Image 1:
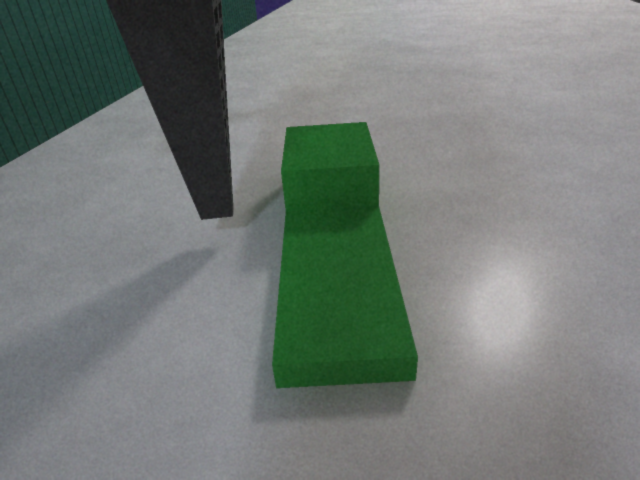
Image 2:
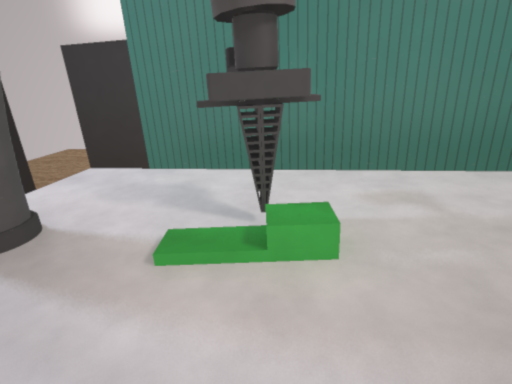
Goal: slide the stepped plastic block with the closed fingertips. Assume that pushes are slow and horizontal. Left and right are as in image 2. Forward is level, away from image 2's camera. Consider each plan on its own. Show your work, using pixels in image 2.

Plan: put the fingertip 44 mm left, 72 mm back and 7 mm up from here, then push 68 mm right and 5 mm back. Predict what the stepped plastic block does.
Center of mass: (268, 235)
Path: (217, 236) to (292, 235)
Looking along the push, its line passes 15 mm right of the center of mass.
Pushing on the right turns it counterclockwise.
Answer: It slides, and turns counterclockwise by about 10° (seen from above).

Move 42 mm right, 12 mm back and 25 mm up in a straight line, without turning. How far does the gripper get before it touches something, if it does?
Path of the gripper's tip: (263, 209) to (301, 191)
Height above the table: 15 mm to 39 mm
Nothing is in the way.
Answer: All the way

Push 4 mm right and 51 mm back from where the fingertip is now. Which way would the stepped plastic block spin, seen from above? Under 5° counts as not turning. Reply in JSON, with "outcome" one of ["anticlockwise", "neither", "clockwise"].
Center of mass: (268, 235)
Path: (263, 209) to (268, 229)
Looking along the push, its line passes 1 mm left of the center of mass.
That leaves almost no lever to turn it.
Answer: {"outcome": "neither"}

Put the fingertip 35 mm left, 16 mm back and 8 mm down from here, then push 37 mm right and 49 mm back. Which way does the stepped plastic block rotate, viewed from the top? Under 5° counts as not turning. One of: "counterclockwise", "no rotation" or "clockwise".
Center of mass: (268, 235)
Path: (232, 223) to (268, 243)
Looking along the push, its line passes 3 mm right of the center of mass.
The fingertip meets that side 38° from head-on, so it slides along it, and the force ends up right of the center of mass.
That turns it counterclockwise.
Answer: counterclockwise

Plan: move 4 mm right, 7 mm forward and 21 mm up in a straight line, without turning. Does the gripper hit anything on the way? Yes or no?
Path of the gripper's tip: (263, 209) to (265, 190)
Height above the table: 15 mm to 36 mm
Nothing is in the way.
Answer: No

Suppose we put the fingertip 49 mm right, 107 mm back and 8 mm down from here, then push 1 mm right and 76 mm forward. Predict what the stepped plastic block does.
Center of mass: (268, 235)
Path: (326, 267) to (311, 225)
Looking along the push, its line passes 46 mm right of the center of mass.
Pushing on the right turns it counterclockwise.
Answer: It slides, and turns counterclockwise by about 40° (seen from above).
